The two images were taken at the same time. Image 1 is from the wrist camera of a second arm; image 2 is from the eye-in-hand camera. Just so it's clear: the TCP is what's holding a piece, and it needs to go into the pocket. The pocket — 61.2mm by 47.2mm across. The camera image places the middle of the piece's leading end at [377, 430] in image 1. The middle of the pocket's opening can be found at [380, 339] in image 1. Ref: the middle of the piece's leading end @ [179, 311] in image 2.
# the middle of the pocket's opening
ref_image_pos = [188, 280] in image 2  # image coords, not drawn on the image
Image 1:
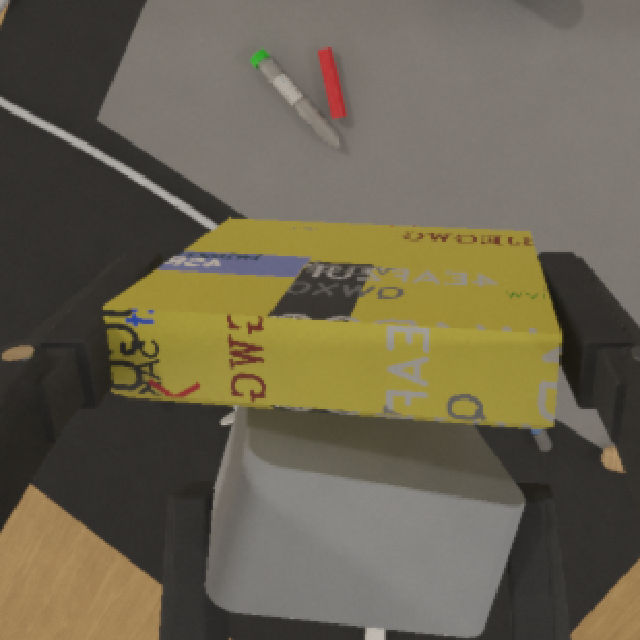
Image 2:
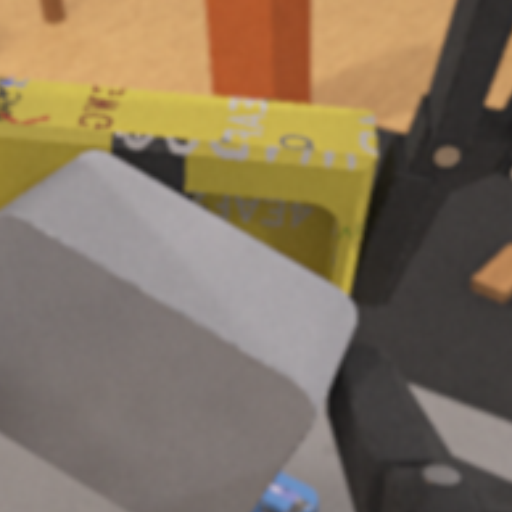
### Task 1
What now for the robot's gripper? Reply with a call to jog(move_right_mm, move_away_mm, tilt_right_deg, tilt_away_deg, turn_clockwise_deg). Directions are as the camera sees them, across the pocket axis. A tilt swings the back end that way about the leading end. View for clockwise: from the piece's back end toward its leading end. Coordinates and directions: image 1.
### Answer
jog(0.7, 8.2, 16, 9, -19)
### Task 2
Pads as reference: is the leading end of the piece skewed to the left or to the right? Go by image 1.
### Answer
Right
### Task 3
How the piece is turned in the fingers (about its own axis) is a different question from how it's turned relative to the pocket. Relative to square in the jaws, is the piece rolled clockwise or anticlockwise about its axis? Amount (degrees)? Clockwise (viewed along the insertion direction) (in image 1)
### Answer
Clockwise, 22 degrees
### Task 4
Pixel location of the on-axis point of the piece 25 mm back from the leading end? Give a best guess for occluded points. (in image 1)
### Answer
[345, 532]
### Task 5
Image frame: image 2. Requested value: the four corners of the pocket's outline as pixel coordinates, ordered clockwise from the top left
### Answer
[38, 176], [345, 206], [315, 368], [59, 342]
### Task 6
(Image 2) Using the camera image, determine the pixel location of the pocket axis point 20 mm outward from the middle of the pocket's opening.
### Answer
[176, 346]
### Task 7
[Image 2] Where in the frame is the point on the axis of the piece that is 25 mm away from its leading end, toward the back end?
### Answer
[123, 382]
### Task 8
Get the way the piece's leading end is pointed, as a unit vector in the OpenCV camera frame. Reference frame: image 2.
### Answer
[0.34, -0.48, 0.81]
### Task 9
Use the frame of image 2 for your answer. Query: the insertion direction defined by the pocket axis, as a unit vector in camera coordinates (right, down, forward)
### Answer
[0.10, -0.67, 0.73]
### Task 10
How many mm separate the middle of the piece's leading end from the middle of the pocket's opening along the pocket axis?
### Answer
18.6 mm
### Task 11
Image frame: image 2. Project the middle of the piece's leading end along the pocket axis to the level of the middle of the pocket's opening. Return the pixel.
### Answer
[191, 251]
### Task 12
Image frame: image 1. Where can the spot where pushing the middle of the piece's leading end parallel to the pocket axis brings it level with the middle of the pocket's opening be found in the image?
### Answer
[377, 355]
